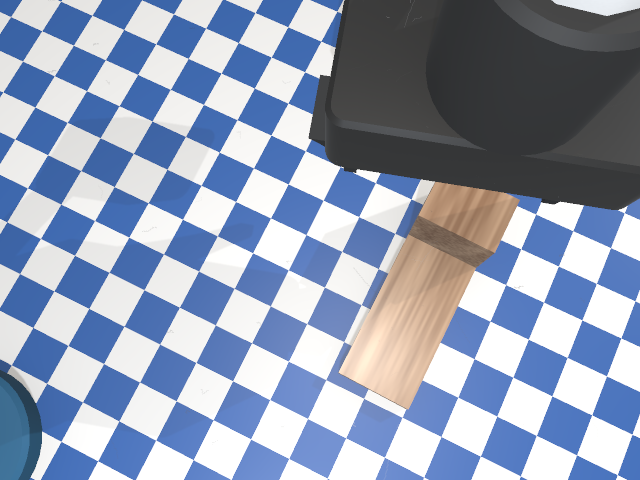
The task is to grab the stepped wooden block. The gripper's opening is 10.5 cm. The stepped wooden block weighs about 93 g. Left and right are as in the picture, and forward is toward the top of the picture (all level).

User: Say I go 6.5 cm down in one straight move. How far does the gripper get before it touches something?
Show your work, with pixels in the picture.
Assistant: Path of the gripper's tip: (448, 181) to (430, 211)
Height above the table: 5.5 cm to -1.0 cm
After 5.6 cm, a finger hits the table at (522, 217).
Answer: About 5.6 cm
